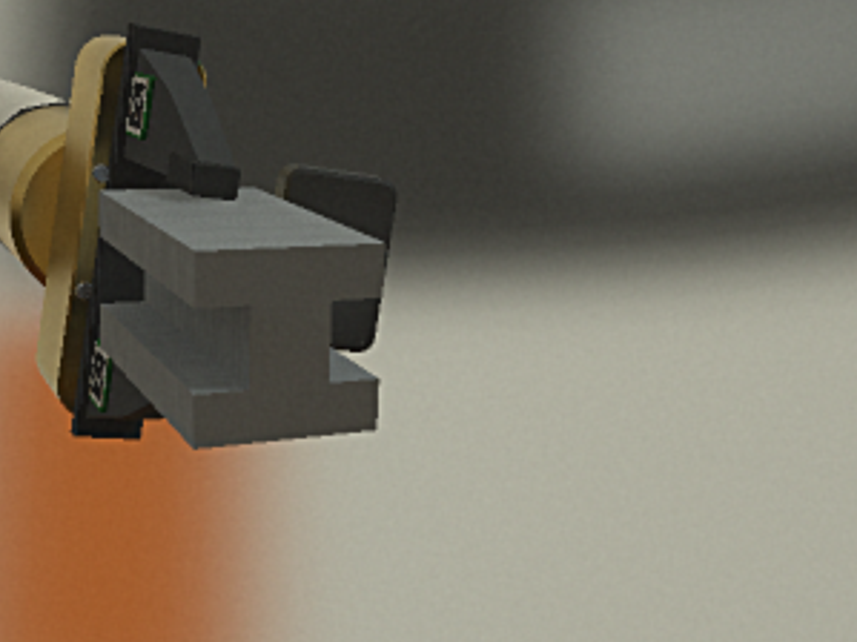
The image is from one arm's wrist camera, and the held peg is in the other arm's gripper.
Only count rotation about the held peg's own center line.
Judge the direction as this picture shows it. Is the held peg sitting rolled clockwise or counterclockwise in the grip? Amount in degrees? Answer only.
Counterclockwise, 8.6°

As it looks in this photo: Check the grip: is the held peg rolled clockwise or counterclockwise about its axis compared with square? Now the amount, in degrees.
Counterclockwise, 8.6°

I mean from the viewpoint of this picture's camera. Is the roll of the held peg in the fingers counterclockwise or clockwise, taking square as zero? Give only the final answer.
Counterclockwise

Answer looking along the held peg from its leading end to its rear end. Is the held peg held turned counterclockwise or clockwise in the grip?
Counterclockwise
